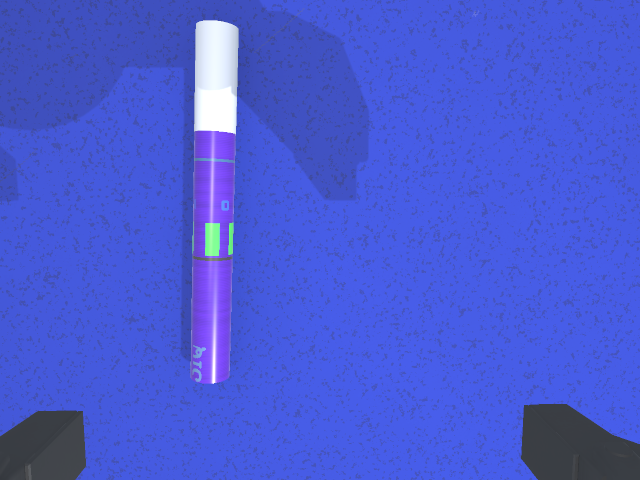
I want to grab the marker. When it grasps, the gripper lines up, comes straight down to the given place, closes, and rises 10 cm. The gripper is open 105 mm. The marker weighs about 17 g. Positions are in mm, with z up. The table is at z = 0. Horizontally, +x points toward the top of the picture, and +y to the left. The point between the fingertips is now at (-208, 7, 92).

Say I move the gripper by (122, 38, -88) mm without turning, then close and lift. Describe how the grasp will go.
It's held firmly, and lifts cleanly.

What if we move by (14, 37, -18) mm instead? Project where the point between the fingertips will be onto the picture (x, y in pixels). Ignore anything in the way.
(170, 354)

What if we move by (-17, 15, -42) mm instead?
(262, 416)

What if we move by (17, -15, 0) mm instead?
(368, 368)

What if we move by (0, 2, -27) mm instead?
(298, 386)
